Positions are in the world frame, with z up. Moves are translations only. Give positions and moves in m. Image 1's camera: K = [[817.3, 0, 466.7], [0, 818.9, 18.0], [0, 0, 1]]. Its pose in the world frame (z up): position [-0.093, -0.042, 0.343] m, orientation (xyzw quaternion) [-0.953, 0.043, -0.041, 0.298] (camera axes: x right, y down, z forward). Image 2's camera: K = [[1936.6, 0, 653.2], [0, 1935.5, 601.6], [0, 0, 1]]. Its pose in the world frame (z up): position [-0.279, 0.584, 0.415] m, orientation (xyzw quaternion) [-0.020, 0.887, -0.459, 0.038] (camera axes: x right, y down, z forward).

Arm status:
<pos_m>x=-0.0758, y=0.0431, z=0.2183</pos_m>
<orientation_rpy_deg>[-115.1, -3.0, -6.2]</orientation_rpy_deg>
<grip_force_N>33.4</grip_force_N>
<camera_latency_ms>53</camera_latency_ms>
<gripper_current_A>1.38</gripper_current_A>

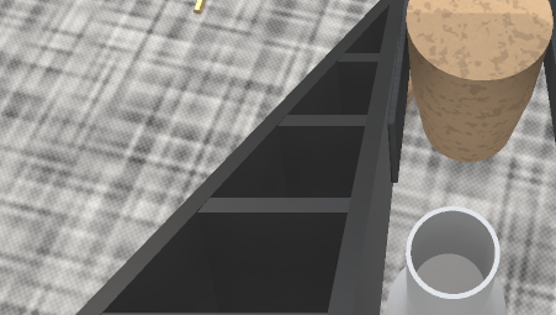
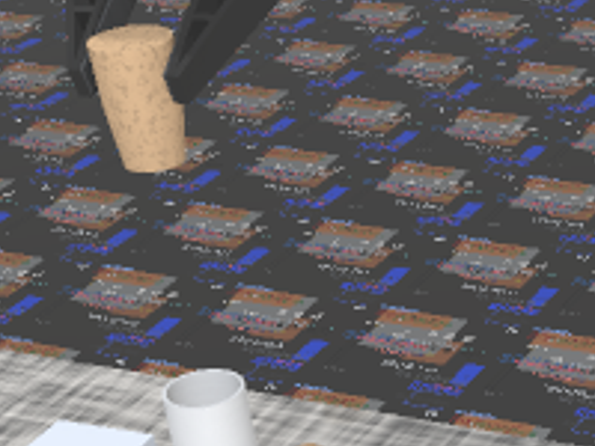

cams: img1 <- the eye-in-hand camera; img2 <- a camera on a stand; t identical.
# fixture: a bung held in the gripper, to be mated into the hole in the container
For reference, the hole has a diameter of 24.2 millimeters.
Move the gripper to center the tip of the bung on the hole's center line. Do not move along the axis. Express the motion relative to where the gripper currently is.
x=0.0000, y=-0.0002, z=0.0000
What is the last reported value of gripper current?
1.38 A
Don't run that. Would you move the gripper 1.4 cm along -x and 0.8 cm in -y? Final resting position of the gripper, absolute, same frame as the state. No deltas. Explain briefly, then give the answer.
Now at x=-0.0758, y=0.0431, z=0.2183
Move by x=-0.0140, y=-0.0080, z=0.0000
x: -0.0758 - 0.0140 = -0.0898
y: 0.0431 - 0.0080 = 0.0351
z: 0.2183 + 0.0000 = 0.2183
Answer: x=-0.0898, y=0.0351, z=0.2183
